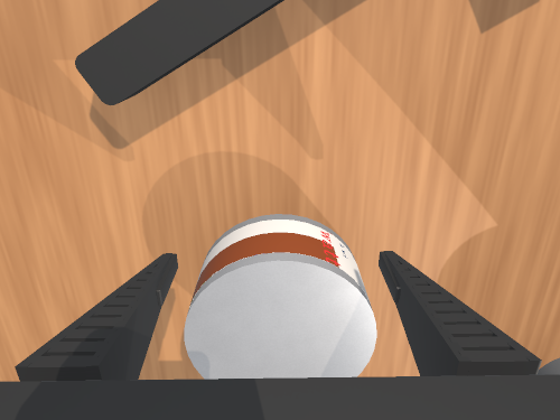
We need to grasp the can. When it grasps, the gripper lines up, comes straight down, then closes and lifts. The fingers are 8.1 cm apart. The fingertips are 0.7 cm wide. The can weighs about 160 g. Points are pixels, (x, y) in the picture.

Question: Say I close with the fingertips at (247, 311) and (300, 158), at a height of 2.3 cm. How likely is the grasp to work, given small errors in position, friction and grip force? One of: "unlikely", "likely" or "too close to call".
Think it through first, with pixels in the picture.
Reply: Way in: a finger hits the can at (238, 332).
Answer: unlikely
